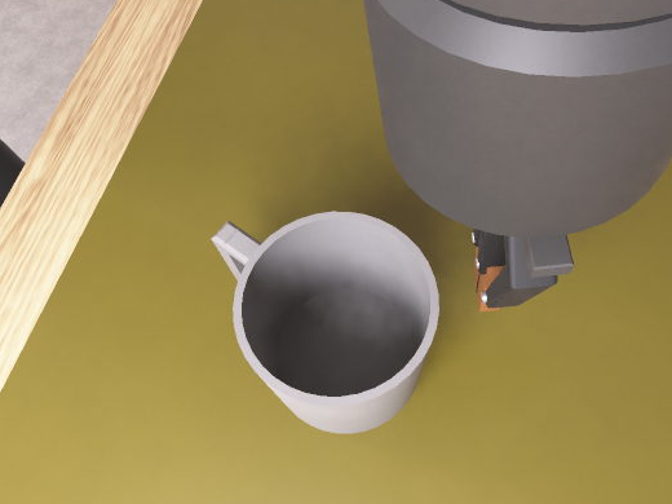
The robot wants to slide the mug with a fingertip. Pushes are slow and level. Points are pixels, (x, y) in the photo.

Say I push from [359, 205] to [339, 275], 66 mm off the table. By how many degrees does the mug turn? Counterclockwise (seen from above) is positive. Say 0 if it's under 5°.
0
